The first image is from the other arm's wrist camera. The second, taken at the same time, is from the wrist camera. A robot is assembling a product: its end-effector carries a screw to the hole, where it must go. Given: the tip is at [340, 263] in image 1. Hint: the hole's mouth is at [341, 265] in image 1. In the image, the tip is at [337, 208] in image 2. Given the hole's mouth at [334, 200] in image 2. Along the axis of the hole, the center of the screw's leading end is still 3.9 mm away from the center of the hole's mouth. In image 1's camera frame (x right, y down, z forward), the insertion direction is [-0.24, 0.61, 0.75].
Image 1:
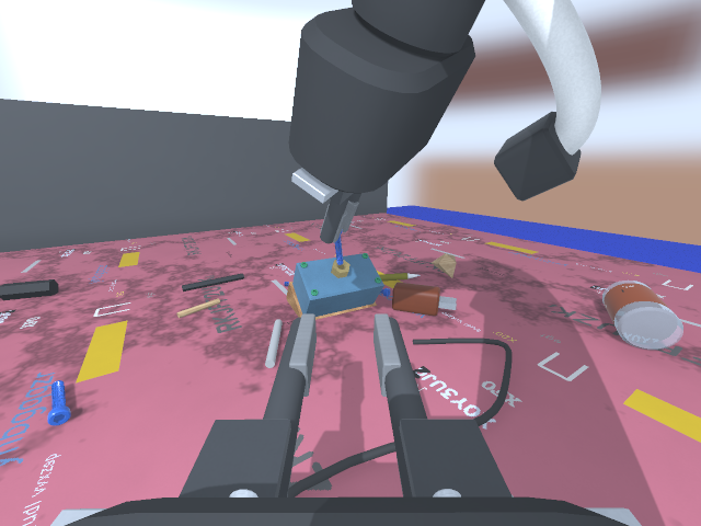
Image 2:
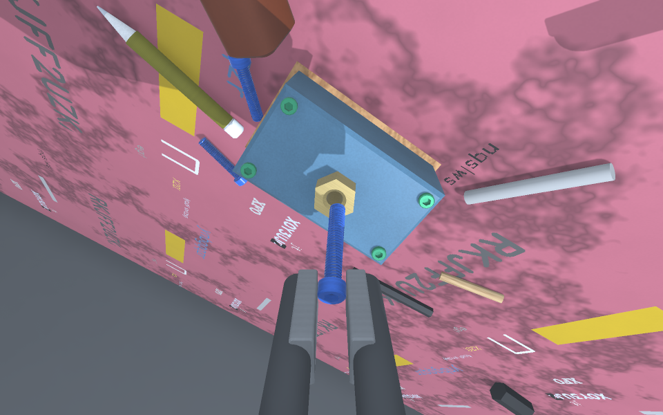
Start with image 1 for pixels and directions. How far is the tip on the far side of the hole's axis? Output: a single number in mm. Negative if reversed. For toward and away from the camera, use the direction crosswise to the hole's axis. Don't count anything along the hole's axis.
-1
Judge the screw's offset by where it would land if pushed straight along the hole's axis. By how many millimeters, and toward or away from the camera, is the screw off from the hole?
1 mm toward the camera.
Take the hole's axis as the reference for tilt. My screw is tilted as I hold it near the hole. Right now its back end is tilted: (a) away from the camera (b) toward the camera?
a
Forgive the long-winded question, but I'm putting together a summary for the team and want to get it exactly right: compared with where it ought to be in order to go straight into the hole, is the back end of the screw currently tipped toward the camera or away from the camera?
Away
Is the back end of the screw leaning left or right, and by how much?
Left, 21°
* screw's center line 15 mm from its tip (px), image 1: [338, 249]
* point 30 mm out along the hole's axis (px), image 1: [349, 243]
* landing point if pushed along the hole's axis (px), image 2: [338, 203]
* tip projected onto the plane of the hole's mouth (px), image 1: [339, 265]
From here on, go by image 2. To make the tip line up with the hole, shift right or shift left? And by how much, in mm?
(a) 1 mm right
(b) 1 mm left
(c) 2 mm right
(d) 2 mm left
d
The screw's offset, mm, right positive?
2 mm
